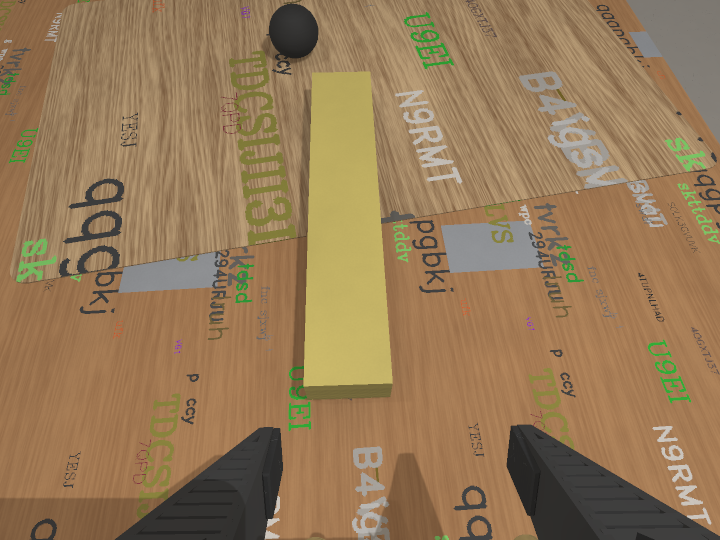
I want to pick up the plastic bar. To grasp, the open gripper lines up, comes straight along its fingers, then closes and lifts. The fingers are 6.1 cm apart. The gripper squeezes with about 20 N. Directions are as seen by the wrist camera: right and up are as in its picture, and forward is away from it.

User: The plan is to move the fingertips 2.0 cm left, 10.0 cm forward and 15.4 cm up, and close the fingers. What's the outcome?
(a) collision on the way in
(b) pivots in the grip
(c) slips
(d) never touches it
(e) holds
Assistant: d

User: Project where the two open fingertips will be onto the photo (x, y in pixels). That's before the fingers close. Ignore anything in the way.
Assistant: (273, 47) and (400, 46)
